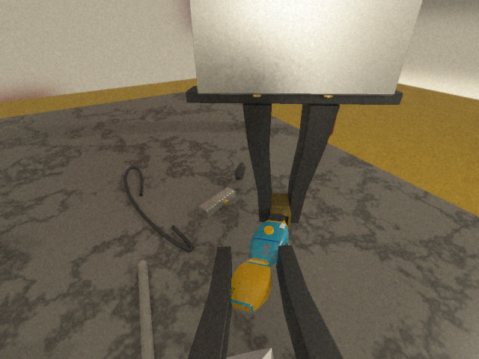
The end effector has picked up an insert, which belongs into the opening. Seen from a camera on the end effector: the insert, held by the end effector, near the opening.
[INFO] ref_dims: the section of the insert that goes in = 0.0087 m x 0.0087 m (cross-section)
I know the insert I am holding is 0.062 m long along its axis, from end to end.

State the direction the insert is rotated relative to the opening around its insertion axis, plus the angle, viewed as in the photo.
counterclockwise, 12°
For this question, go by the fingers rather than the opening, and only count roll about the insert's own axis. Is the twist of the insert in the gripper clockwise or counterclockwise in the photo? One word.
counterclockwise
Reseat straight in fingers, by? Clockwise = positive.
+11°
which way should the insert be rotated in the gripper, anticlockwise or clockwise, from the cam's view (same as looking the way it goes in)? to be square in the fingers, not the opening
clockwise
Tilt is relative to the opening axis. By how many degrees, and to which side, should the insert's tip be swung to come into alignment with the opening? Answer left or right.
19 degrees, left
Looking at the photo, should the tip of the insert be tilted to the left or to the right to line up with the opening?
To the left.
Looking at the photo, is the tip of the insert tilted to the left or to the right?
To the right.
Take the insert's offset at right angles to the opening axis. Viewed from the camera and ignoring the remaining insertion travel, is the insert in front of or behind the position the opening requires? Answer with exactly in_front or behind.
in_front
